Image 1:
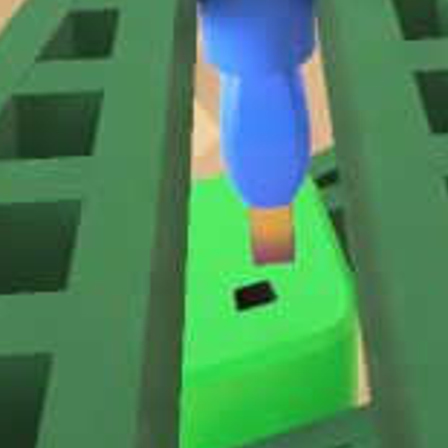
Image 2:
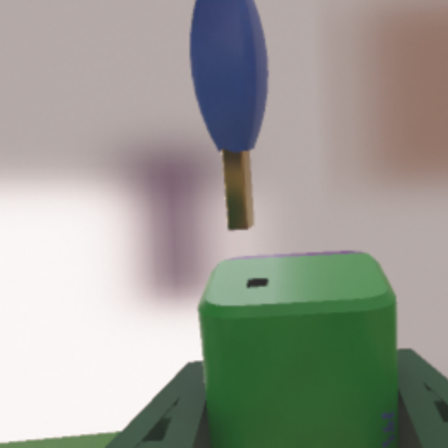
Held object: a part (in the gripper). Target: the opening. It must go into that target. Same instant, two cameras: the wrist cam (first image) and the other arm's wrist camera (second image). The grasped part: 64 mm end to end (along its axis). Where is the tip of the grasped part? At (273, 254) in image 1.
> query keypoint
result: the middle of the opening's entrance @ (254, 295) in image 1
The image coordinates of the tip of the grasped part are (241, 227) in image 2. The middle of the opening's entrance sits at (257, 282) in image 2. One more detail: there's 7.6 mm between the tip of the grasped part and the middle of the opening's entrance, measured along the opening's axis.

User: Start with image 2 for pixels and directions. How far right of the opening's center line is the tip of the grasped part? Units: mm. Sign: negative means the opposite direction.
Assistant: -1.4

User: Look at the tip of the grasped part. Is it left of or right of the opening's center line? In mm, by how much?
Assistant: Left, 1.4 mm

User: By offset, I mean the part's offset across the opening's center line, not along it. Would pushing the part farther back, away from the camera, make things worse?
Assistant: No

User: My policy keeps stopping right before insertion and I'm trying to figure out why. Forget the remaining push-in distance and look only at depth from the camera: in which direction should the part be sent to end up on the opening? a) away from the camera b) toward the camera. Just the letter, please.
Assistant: a

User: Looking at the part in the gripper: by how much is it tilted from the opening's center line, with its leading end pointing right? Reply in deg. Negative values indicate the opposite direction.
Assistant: 0

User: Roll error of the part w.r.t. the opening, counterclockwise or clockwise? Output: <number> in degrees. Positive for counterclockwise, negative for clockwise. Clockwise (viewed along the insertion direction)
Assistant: -12
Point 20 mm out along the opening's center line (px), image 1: (247, 164)
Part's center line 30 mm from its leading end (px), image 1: (259, 33)
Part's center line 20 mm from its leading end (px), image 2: (229, 53)
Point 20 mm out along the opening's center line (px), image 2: (245, 120)
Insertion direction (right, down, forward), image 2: [0.04, 0.95, 0.29]
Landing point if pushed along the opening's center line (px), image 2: (246, 287)
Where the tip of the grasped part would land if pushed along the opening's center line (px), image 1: (275, 301)
